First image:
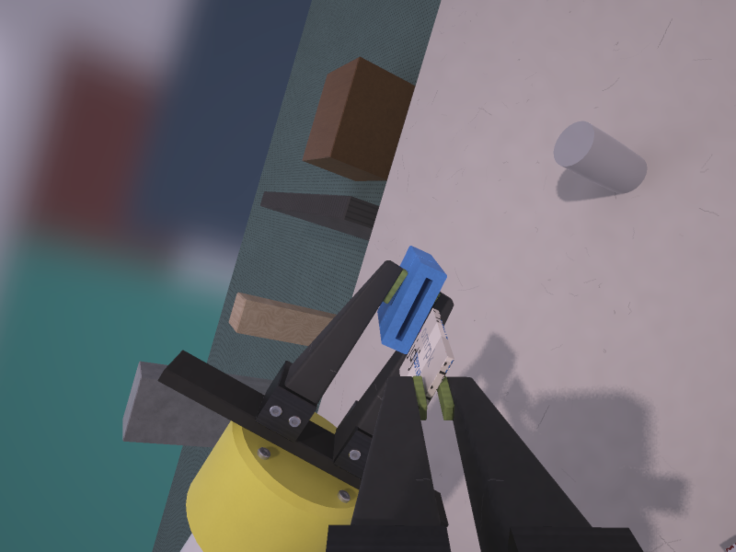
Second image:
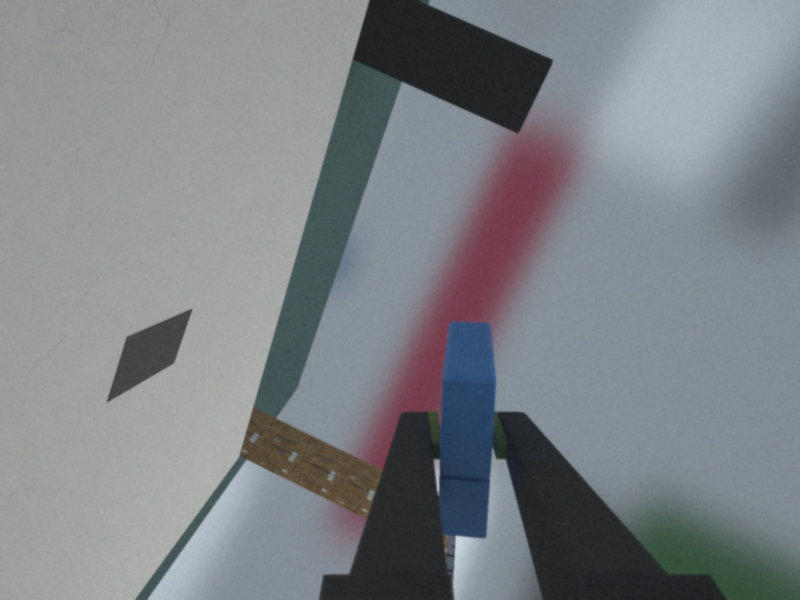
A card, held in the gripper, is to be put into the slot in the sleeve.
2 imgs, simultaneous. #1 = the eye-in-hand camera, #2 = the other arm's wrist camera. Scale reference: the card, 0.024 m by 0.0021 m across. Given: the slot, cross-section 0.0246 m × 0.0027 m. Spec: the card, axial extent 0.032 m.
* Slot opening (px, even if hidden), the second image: [463, 488]
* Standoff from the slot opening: 14.8 mm
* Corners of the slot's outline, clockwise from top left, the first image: [426, 277], [433, 280], [401, 341], [395, 338]
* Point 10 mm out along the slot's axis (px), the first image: [417, 319]
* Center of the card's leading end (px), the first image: [418, 340]
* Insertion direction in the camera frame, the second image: [0.00, -0.95, -0.30]
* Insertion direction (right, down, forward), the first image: [-0.02, -0.23, 0.97]
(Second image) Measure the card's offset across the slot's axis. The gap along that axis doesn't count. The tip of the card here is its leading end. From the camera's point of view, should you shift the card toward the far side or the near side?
The far side
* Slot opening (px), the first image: [413, 310]
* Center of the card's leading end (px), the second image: [450, 552]
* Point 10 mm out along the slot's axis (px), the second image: [461, 522]
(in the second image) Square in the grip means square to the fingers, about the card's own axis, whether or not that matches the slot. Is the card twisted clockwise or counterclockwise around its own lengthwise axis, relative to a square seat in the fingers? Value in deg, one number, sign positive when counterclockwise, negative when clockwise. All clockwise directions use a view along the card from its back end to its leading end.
-25
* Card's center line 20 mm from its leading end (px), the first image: [424, 371]
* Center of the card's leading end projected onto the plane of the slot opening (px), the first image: [413, 325]
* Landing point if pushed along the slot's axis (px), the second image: [452, 501]
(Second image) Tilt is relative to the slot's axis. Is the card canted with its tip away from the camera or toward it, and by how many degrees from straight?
Tip away from the camera, 5°
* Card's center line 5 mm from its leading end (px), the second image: [449, 570]
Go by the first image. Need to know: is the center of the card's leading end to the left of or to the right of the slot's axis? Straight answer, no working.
Left
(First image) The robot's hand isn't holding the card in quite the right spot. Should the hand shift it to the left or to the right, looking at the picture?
It should shift it to the right.
